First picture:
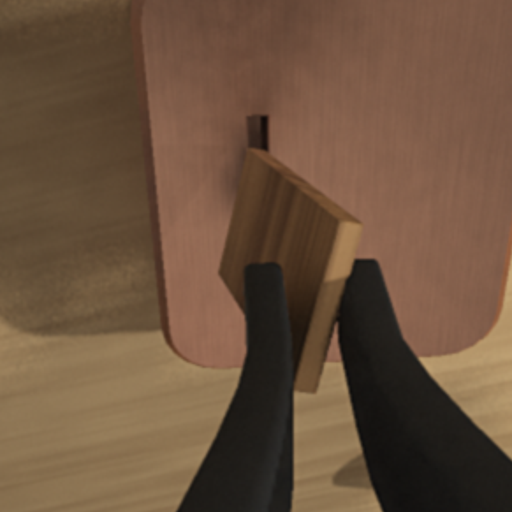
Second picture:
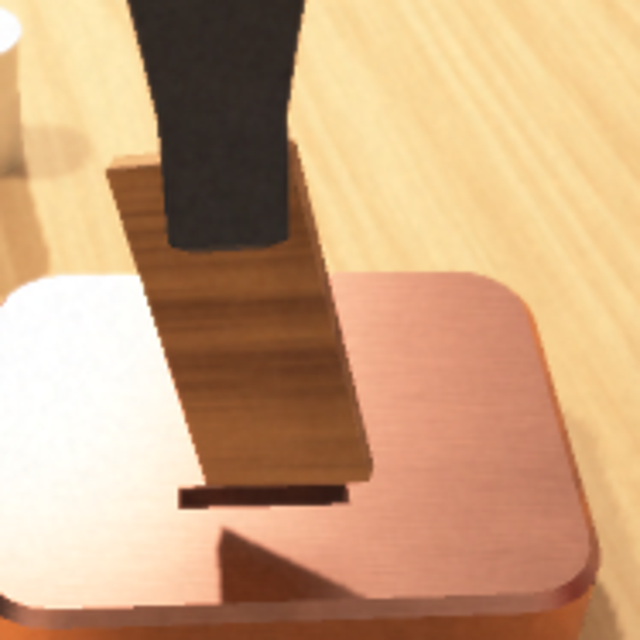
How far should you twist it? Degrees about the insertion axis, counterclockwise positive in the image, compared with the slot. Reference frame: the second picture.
+17
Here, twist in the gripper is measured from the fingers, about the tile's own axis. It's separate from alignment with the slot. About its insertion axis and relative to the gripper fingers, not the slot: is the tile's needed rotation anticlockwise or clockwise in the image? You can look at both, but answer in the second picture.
anticlockwise
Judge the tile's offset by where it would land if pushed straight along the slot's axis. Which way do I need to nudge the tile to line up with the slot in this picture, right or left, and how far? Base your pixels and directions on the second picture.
Left, 3.2 mm
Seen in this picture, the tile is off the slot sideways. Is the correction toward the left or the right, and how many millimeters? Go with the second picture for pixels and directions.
Toward the left, 3.2 mm
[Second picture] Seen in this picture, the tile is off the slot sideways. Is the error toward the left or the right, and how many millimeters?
Toward the right, 3.2 mm
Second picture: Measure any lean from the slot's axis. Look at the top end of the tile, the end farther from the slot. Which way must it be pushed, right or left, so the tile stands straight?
Right
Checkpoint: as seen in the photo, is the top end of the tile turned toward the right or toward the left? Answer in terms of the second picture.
left
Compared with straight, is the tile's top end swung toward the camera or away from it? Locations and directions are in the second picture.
The top end is swung away from the camera.
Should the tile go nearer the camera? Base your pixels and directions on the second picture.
No
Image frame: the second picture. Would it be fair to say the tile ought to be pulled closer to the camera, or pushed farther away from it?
pushed
